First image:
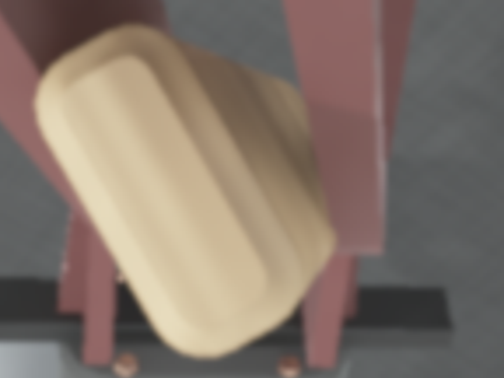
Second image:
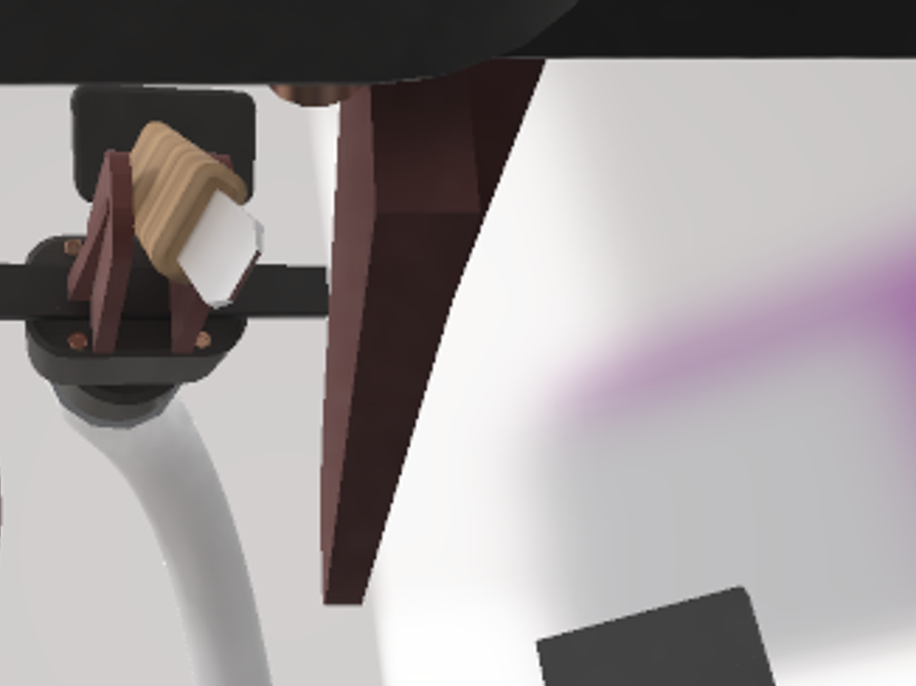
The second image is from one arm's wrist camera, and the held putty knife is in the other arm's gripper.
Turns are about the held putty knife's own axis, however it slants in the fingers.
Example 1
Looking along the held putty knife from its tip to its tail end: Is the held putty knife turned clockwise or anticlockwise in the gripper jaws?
clockwise
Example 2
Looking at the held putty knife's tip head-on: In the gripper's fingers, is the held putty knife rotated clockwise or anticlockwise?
clockwise
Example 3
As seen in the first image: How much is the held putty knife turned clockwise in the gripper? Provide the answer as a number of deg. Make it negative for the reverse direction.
-30
